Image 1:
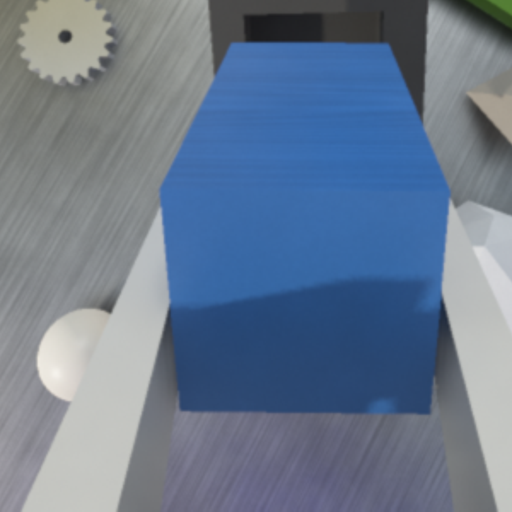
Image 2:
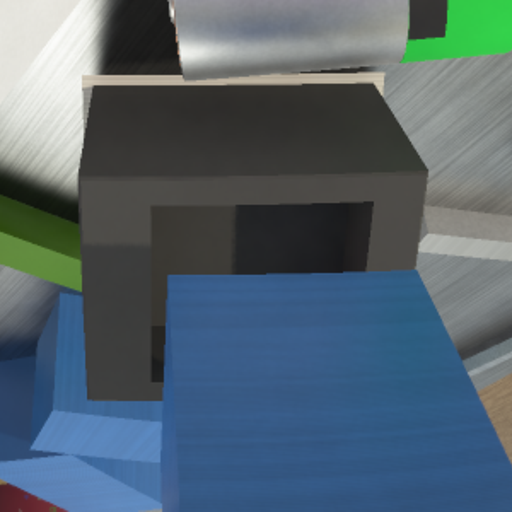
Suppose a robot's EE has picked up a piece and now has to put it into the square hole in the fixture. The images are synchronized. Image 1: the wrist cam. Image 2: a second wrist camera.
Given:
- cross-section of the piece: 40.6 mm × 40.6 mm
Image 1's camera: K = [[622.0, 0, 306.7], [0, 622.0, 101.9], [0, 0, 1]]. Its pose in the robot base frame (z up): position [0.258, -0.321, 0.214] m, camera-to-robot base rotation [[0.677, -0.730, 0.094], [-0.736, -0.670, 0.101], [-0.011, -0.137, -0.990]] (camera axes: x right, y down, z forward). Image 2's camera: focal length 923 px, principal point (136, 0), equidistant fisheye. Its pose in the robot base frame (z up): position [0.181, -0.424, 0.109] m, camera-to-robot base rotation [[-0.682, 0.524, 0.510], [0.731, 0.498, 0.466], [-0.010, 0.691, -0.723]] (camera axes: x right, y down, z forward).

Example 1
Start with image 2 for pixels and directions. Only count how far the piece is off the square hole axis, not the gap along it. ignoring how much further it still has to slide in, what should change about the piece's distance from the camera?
make it farther
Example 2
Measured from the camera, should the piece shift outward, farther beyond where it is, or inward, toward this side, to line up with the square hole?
Outward
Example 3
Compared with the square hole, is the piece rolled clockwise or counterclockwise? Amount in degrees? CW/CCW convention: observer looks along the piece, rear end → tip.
1° clockwise
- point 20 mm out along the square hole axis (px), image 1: (315, 102)
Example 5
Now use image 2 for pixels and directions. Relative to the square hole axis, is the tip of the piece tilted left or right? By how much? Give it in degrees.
1° left
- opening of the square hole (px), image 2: (258, 298)
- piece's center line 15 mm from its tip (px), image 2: (296, 430)
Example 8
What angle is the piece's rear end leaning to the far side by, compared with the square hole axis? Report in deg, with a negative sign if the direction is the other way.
0
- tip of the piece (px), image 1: (309, 115)
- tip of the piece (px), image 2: (283, 372)
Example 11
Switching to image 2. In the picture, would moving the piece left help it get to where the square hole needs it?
Yes
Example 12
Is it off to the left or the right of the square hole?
right
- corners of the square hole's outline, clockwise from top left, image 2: (150, 206), (373, 201), (352, 375), (150, 382)
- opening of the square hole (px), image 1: (314, 79)
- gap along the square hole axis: 25.9 mm
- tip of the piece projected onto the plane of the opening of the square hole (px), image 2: (267, 290)
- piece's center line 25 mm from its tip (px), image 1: (308, 155)
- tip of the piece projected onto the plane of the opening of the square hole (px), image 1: (309, 85)
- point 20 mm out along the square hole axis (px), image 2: (269, 360)
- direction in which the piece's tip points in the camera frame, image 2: [0.00, -0.27, 0.96]
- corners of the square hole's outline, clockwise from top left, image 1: (243, 14), (383, 11), (381, 140), (251, 143)
